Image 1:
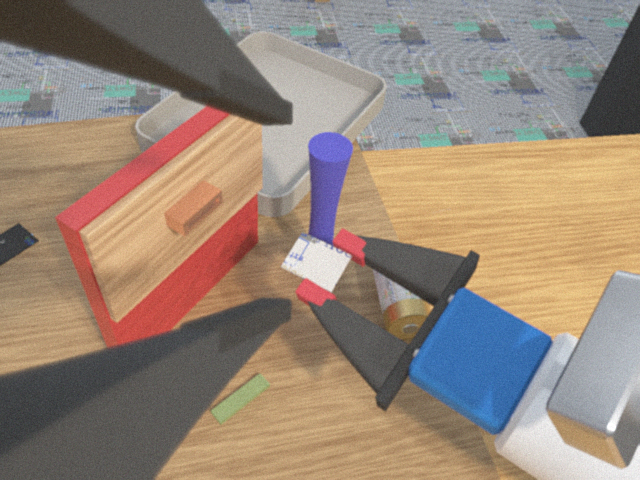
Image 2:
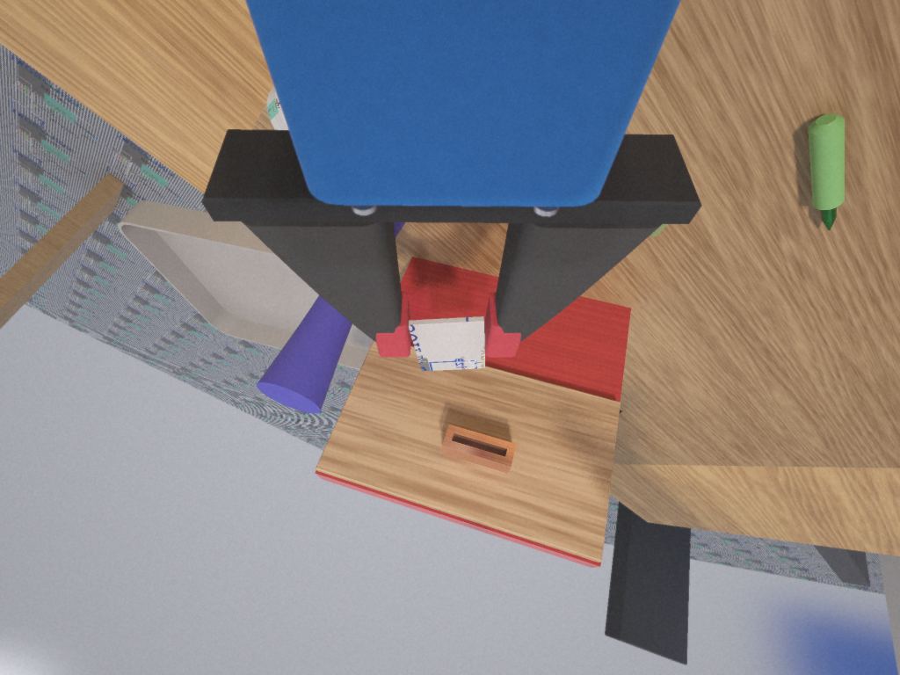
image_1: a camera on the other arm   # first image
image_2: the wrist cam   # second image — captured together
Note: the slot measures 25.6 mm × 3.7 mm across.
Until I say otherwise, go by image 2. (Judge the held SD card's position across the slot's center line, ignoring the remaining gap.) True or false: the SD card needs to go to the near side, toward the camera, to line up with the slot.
True
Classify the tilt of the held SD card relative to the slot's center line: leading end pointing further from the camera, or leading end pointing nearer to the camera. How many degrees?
1.0 degrees nearer
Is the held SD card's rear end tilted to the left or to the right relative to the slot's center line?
left
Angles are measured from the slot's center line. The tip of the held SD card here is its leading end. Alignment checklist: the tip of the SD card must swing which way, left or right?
left
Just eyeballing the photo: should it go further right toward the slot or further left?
It should go further right.
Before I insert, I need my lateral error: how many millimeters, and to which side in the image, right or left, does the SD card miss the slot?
13.2 mm, left
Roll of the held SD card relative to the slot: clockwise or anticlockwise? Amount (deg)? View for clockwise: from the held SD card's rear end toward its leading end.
17.8 degrees anticlockwise
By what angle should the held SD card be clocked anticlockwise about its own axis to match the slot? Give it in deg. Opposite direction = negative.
-17.8
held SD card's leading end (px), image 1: (291, 249)
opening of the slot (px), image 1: (203, 213)
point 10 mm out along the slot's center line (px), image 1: (217, 221)
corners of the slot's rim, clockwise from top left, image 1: (187, 224), (218, 197), (218, 202), (188, 228)
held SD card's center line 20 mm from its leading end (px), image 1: (322, 264)
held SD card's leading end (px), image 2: (453, 367)
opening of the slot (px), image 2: (479, 444)
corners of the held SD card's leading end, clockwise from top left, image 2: (421, 366), (484, 363), (485, 368), (421, 371)
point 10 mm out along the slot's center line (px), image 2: (480, 438)
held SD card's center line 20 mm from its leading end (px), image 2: (449, 340)
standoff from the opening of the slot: 50.7 mm
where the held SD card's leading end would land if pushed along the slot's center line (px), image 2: (453, 414)
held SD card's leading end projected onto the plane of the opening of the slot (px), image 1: (222, 209)
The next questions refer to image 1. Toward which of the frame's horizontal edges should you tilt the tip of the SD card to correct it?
Toward the top edge
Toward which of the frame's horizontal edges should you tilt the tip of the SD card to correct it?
Toward the top edge
